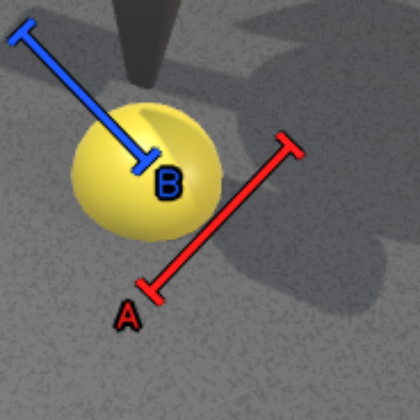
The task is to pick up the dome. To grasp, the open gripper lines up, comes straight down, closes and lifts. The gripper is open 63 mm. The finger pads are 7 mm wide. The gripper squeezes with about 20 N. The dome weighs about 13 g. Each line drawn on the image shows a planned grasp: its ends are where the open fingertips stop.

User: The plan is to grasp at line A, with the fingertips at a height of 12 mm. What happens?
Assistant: The fingers miss it, and close on air.
